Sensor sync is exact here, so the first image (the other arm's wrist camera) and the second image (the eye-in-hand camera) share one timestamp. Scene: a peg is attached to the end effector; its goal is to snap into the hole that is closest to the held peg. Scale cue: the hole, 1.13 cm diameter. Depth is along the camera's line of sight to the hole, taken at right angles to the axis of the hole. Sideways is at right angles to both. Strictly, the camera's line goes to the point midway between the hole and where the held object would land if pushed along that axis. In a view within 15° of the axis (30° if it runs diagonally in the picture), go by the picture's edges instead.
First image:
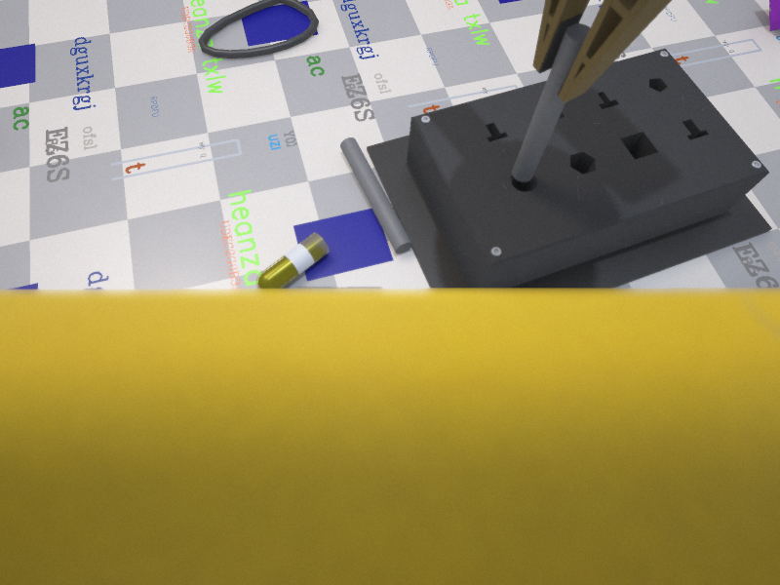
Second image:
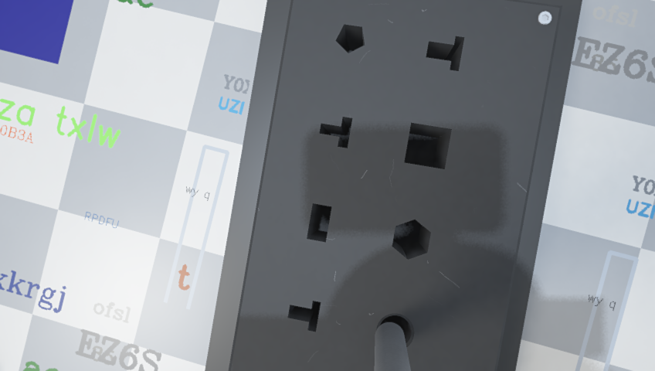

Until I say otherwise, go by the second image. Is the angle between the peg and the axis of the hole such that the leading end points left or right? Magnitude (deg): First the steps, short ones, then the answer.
Leading end at (389, 336)
30 mm back along its center line: (392, 367)
If it were straight, that would be at (393, 369)
The difference has a component of 1.3 px left
At about 3.59 px/mm, that's 1.3 / 3.59 = 0.4 mm
Its back end leans asin(0.4 / 30) = 1° that way, so its leading end points right
Answer: Right, 1°
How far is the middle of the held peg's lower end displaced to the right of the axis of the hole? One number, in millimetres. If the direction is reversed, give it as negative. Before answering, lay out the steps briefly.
Leading end at (389, 336), hole at (395, 332)
Gap along the axis ≈ 3.6 mm
Pushed straight in, it lands at (389, 333)
Its miss has a component of 6.1 px left
Scale that way ≈ 2.91 px/mm
Offset = 6.1 / 2.91 = 2.1 mm
Answer: -2.1
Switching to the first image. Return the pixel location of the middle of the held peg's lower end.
(522, 173)
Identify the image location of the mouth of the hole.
(523, 181)
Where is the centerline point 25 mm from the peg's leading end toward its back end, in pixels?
(538, 135)
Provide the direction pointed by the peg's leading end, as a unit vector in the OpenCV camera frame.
[-0.04, 0.45, 0.89]
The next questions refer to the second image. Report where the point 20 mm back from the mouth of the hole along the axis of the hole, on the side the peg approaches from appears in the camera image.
(398, 351)
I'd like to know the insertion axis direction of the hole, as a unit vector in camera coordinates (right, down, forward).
[0.09, 0.00, 1.00]
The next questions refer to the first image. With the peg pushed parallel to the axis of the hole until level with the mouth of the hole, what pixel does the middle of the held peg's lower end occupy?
(520, 178)
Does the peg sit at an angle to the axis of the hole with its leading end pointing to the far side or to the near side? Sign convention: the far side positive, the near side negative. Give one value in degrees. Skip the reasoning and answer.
-1
